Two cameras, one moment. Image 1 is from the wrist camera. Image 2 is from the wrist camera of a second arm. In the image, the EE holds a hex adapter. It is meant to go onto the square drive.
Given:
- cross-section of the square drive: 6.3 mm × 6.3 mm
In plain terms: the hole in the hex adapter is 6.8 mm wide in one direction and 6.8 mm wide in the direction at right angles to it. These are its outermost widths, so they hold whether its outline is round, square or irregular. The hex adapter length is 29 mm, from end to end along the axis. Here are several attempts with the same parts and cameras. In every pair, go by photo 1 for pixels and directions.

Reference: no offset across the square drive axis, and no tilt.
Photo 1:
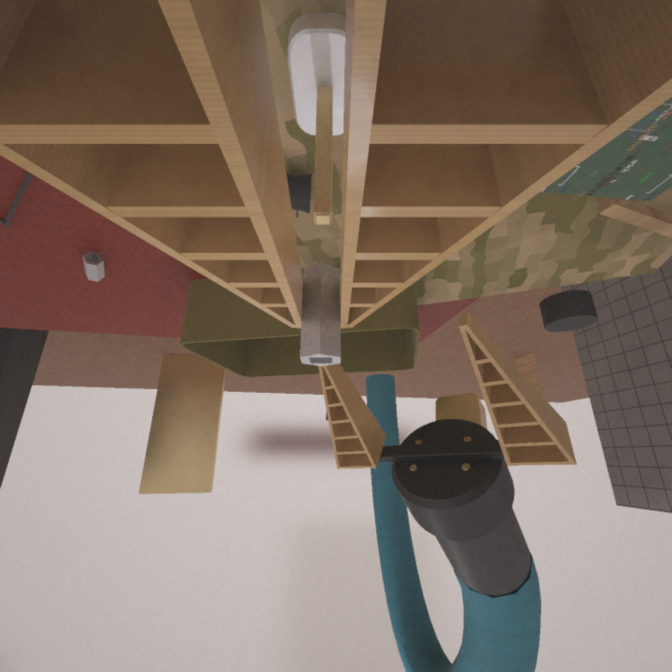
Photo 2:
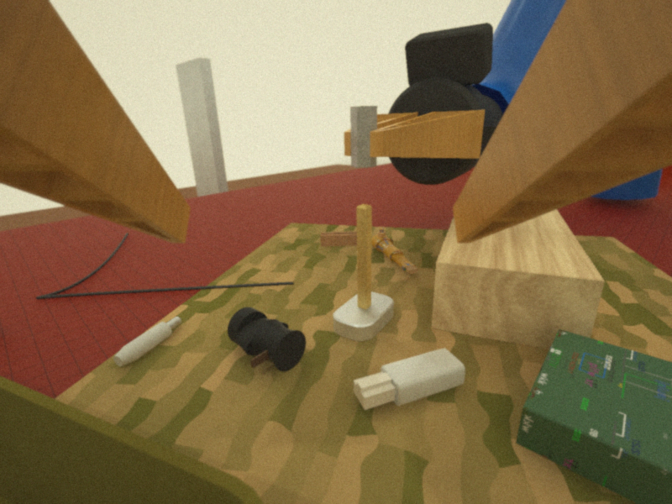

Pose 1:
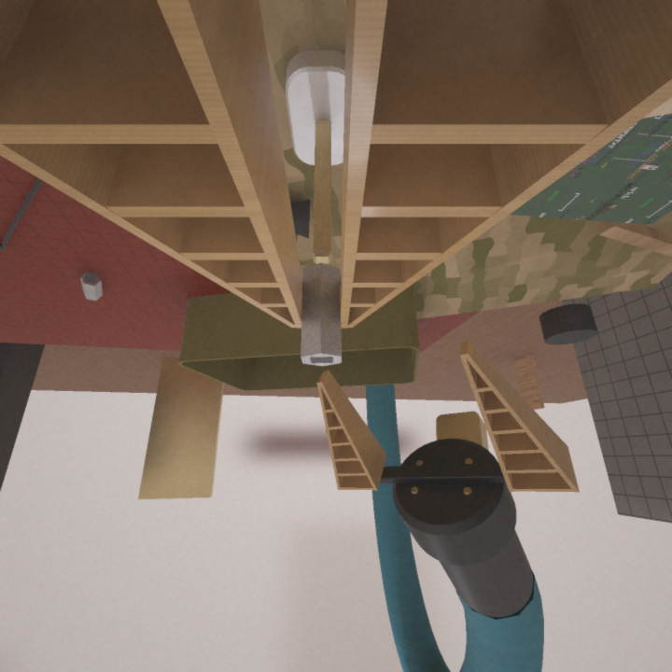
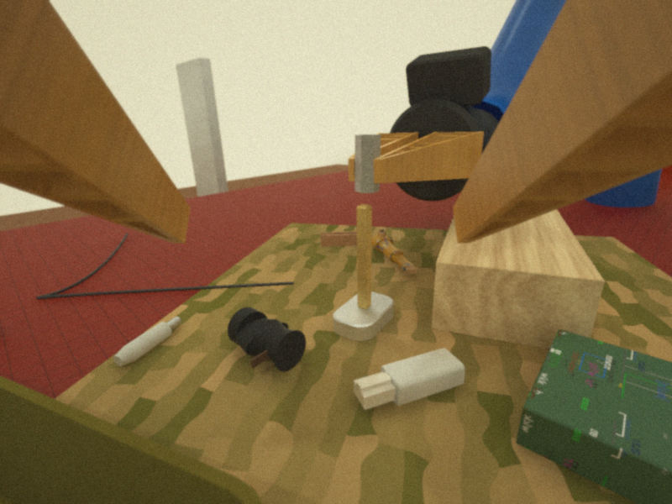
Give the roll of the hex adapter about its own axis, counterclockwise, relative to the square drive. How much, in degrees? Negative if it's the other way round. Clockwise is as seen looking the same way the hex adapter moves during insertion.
0.0
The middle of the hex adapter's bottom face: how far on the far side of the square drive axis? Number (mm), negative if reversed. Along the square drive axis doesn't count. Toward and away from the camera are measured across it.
-3.5
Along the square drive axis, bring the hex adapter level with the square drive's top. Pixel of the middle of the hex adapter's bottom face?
(321, 254)
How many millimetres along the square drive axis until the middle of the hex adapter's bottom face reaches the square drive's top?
7.2 mm

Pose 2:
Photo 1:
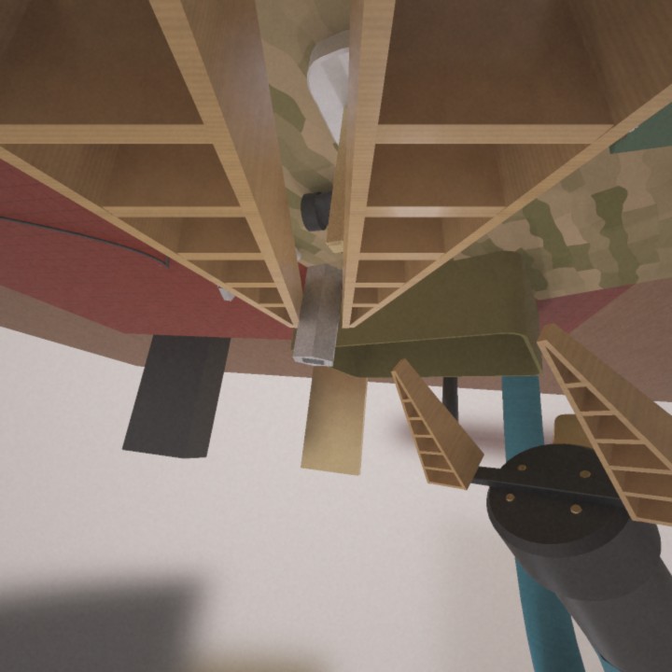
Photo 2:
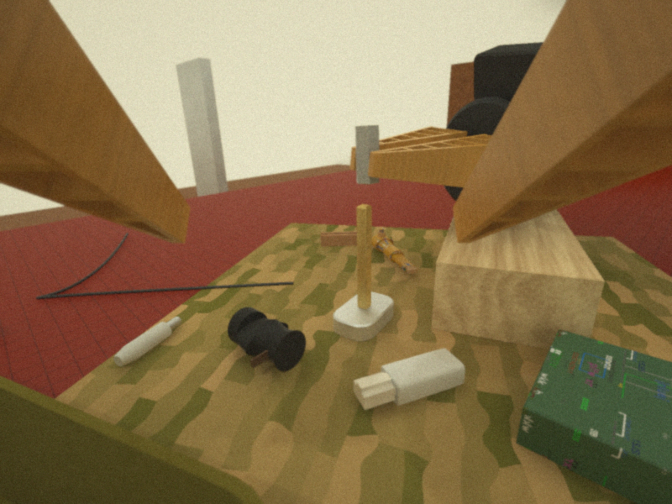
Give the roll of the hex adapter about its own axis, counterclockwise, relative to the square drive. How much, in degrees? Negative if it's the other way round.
-23.5
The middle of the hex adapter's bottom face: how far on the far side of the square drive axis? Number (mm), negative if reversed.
-4.1
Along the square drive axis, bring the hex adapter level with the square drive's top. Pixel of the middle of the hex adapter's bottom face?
(330, 241)
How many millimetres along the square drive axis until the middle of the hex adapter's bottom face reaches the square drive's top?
11.8 mm

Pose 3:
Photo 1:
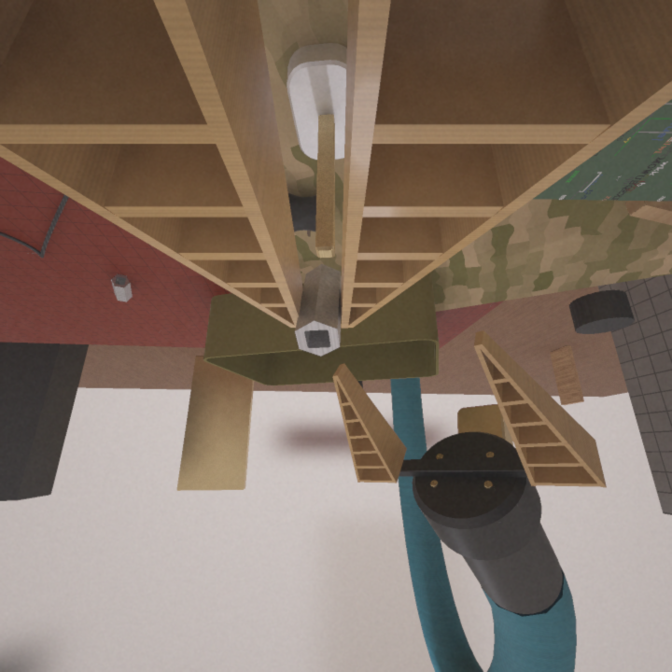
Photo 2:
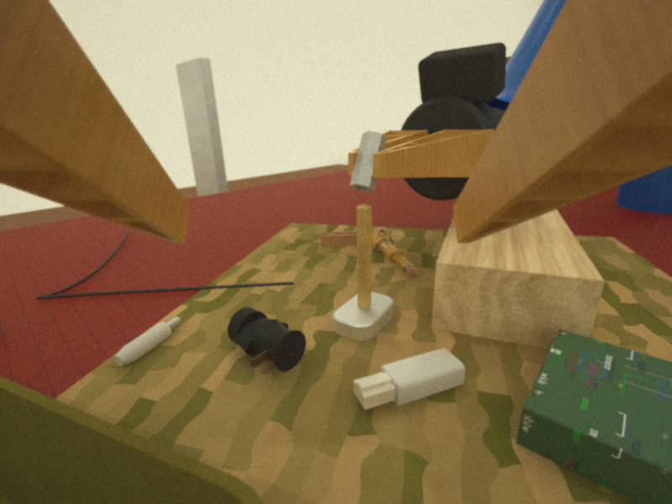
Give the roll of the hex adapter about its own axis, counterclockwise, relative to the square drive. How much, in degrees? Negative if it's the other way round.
1.6
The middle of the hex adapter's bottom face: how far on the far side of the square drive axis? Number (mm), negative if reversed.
1.6
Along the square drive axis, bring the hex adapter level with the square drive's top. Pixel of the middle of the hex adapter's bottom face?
(324, 256)
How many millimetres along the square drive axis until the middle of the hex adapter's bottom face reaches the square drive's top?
9.5 mm

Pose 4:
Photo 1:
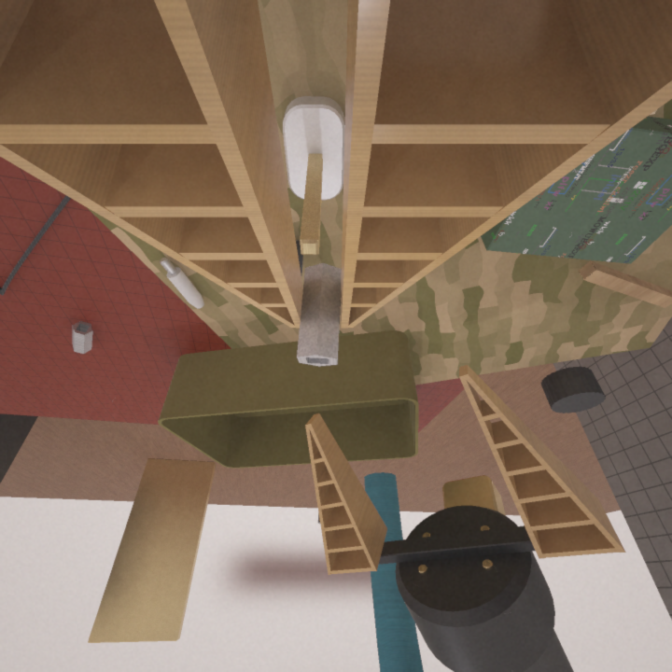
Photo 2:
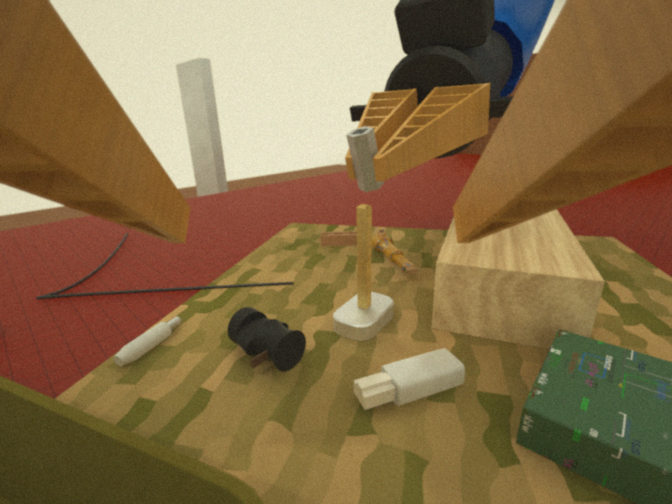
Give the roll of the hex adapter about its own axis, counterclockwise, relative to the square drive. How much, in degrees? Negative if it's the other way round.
0.4
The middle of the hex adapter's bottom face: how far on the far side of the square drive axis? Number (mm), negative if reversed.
0.6
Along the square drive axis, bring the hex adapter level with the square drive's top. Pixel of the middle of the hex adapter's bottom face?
(324, 251)
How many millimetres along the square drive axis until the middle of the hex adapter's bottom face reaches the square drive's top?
11.0 mm

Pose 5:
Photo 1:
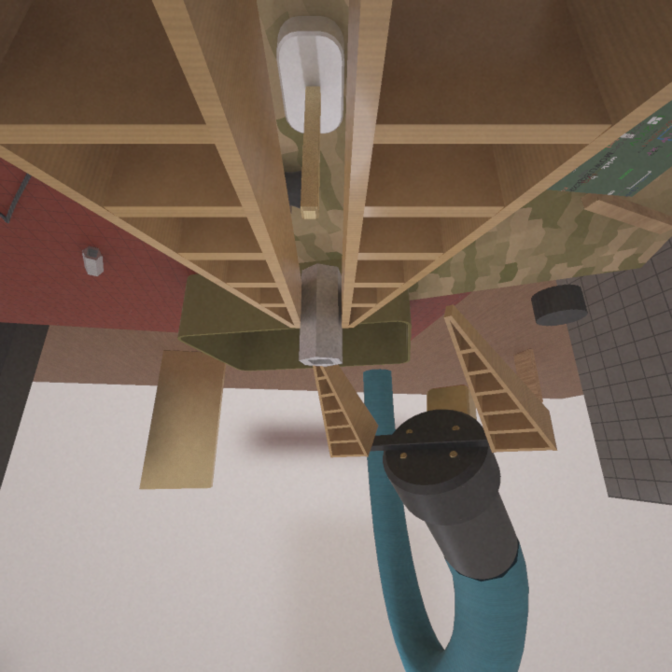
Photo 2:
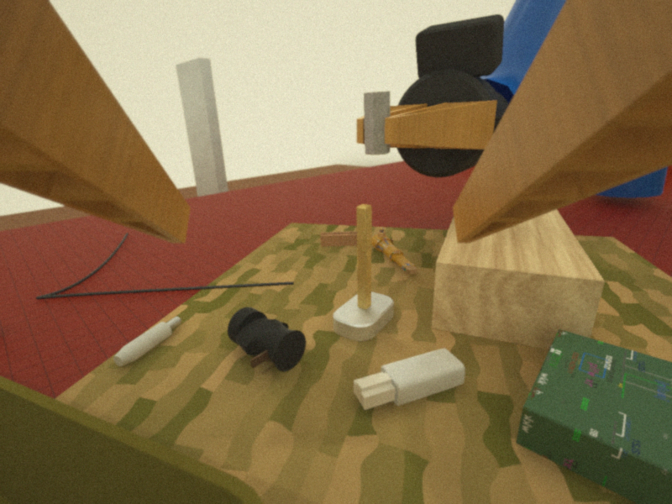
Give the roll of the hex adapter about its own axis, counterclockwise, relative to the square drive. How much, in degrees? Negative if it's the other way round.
10.9
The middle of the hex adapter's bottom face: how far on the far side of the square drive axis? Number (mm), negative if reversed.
-5.8
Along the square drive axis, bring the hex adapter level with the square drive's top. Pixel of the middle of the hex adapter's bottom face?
(323, 204)
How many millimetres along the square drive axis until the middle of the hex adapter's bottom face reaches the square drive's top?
27.3 mm
